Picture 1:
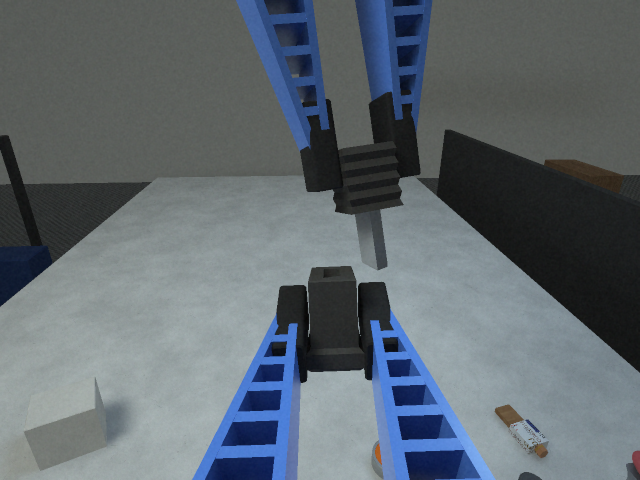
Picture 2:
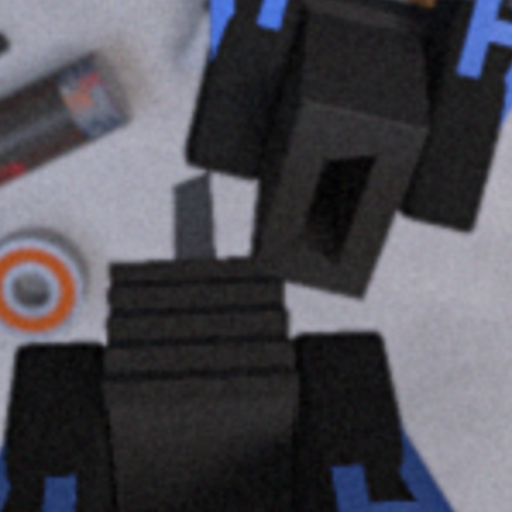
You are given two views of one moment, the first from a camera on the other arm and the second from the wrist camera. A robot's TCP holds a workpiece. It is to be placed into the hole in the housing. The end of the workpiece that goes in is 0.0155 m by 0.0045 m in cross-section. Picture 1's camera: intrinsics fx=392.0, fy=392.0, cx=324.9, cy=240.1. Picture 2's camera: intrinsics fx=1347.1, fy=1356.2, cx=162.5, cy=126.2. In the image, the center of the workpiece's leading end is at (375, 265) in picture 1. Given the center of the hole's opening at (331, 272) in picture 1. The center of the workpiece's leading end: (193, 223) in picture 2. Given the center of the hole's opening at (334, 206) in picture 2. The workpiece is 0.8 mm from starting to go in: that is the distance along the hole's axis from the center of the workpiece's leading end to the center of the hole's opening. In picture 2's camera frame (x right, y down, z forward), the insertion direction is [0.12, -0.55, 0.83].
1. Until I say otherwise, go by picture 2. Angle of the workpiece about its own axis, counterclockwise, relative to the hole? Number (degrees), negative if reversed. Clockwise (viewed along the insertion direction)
15
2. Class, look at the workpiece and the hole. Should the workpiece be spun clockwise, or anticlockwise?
clockwise
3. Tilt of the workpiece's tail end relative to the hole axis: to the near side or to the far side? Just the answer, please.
near side
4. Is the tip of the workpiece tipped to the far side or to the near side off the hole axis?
far side
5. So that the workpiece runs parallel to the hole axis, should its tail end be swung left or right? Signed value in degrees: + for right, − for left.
-7
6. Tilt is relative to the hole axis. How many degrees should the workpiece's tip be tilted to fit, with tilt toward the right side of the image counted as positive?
7°
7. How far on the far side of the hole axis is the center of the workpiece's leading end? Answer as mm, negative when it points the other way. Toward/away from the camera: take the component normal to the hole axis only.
4.0
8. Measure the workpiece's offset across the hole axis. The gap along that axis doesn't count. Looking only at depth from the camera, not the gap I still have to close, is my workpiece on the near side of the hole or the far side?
It's on the far side.
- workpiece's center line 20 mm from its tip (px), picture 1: (367, 208)
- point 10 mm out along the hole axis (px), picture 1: (330, 242)
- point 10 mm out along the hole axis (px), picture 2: (332, 260)
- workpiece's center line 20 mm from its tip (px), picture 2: (198, 332)
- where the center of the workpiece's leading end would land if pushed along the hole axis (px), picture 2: (194, 219)
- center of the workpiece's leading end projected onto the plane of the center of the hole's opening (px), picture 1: (375, 267)
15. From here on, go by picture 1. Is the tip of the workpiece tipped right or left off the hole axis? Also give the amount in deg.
6° right
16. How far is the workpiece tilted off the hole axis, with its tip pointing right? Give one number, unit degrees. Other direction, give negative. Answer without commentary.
6
